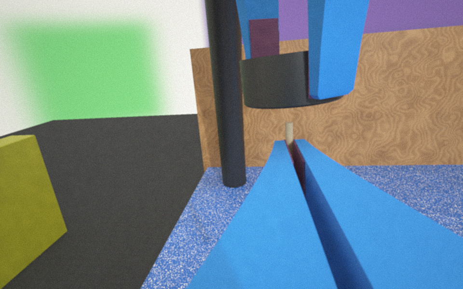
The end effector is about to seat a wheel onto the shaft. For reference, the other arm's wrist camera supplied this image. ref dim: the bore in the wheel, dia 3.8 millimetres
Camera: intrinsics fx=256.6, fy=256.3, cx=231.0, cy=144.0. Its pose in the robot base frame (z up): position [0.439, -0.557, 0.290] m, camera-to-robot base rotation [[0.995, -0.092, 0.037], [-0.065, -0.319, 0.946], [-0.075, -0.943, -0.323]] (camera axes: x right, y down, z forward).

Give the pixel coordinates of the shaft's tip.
(288, 122)
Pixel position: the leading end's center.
(291, 100)
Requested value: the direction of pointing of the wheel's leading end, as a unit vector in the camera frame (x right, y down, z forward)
[0.12, 0.95, 0.28]
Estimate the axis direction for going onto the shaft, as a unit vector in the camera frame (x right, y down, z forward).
[0.10, 0.94, 0.32]
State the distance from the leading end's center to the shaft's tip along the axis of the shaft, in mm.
10.4 mm
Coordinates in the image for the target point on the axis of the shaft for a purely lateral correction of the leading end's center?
(288, 100)
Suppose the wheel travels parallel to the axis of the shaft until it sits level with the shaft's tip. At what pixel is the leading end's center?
(292, 121)
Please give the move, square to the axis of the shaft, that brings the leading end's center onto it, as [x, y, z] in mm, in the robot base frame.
[-1.9, -0.6, 0.0]
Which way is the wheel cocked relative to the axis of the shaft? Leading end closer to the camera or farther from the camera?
closer
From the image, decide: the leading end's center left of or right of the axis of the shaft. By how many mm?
right, 1.7 mm
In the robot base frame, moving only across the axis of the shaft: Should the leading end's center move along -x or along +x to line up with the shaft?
-x
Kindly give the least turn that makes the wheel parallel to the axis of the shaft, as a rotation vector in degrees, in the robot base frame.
[3, 1, 0]
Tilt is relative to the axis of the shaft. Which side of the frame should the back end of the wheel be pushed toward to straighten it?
Right
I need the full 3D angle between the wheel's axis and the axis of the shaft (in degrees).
2.7 deg
